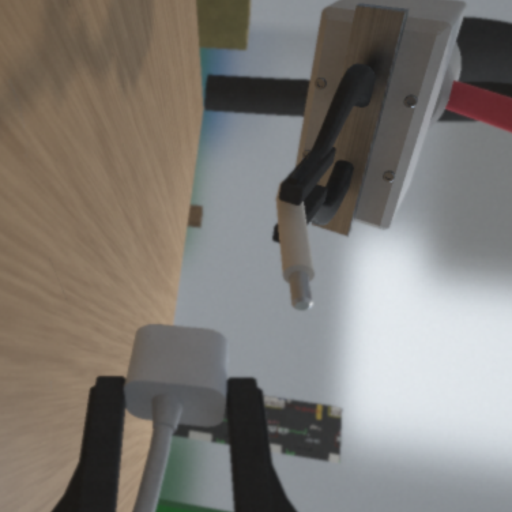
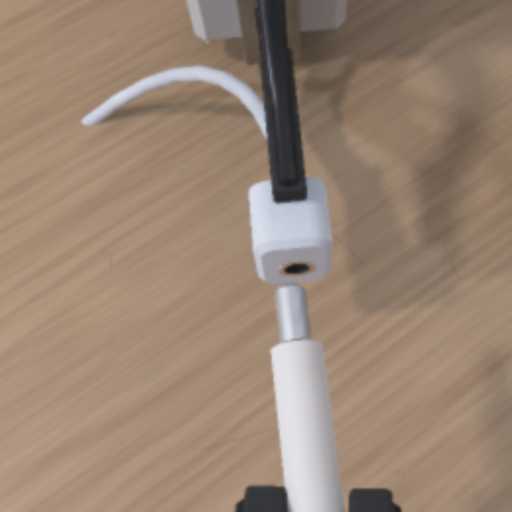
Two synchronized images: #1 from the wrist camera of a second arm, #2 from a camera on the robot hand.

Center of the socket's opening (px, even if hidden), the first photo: x=176, y=342
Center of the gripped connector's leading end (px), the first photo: x=302, y=306
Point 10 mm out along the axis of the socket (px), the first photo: x=180, y=309
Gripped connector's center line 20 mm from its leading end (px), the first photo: x=295, y=252
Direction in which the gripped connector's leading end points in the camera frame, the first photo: [-0.09, 0.67, -0.74]
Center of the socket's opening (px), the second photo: x=297, y=268
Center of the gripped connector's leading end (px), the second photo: x=289, y=286
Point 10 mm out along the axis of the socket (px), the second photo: x=301, y=310
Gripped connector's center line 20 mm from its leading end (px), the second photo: x=303, y=400
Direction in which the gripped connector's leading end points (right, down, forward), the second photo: [-0.11, -0.92, 0.38]
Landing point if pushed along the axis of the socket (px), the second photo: x=281, y=201
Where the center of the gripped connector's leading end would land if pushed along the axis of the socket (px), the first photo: x=307, y=360
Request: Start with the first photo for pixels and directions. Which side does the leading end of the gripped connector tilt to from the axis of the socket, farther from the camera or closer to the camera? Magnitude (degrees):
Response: 1 degree farther
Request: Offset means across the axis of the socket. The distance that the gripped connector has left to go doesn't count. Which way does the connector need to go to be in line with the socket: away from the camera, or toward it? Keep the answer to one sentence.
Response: It needs to go toward the camera.
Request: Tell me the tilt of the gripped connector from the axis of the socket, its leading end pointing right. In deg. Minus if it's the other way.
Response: 1
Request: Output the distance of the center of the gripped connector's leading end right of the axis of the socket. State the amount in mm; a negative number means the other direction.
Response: 31.8
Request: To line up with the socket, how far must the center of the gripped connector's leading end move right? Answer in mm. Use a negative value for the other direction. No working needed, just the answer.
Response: -31.8
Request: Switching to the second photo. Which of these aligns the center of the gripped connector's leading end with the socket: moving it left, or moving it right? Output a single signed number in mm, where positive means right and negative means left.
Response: 1.8
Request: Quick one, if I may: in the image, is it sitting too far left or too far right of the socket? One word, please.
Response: left
